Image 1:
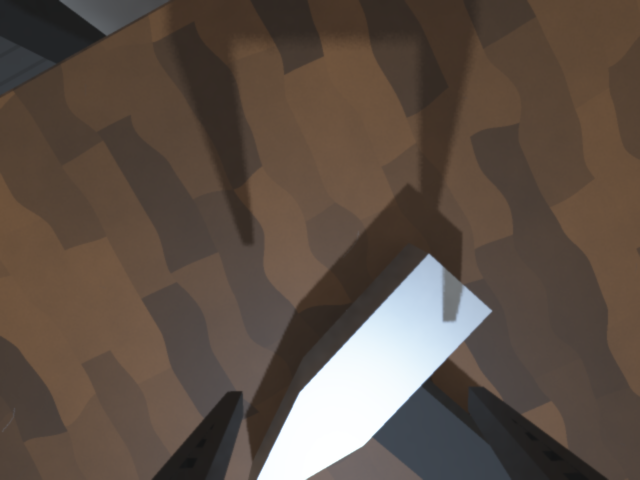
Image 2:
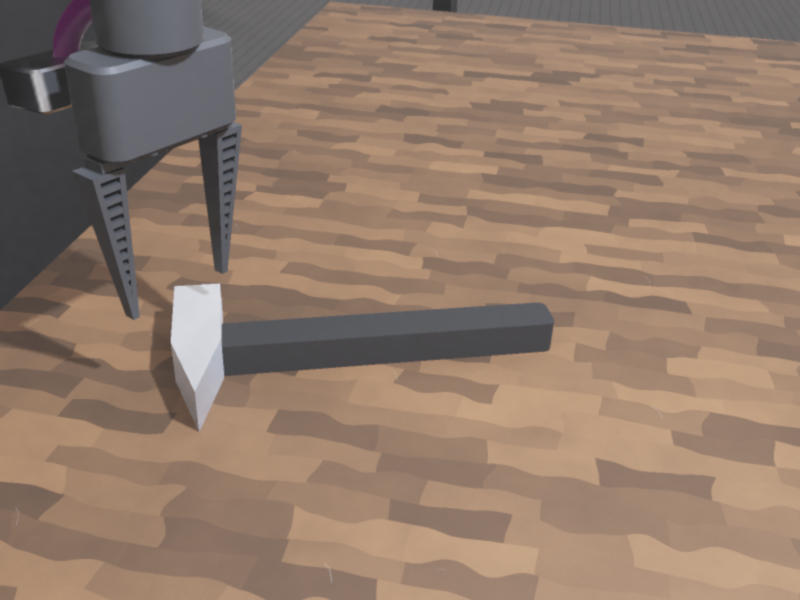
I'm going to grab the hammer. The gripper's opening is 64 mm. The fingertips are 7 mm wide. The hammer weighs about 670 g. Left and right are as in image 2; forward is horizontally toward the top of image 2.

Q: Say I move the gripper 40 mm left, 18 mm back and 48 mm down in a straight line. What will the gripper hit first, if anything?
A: The hammer
